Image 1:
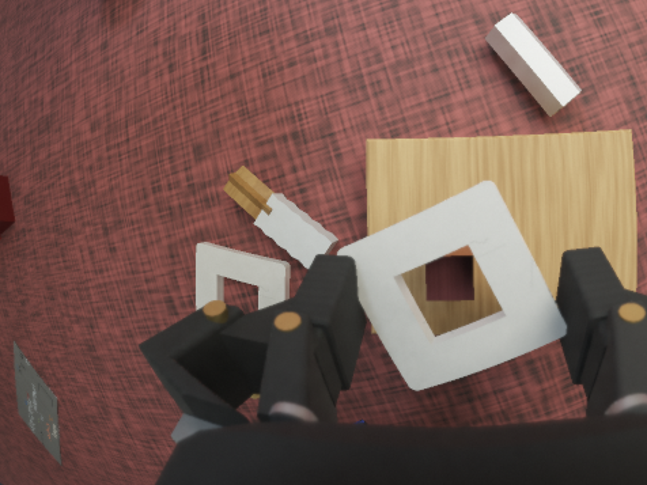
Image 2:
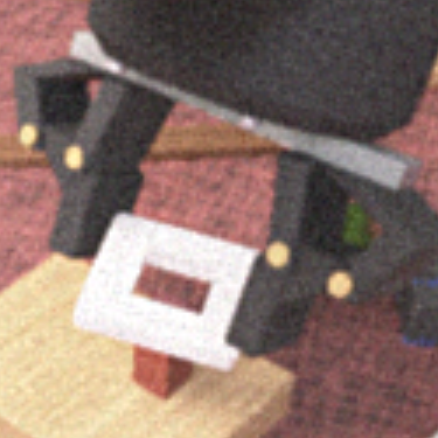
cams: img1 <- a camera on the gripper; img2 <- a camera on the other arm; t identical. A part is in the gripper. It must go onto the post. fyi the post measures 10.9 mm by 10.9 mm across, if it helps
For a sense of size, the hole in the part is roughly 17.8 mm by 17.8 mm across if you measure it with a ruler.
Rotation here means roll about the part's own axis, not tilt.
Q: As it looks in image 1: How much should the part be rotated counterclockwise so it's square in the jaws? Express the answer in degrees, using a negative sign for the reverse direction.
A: -25
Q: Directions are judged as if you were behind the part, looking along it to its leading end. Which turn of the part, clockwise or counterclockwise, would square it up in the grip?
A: clockwise
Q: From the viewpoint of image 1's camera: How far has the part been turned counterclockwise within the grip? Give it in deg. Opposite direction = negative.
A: 25
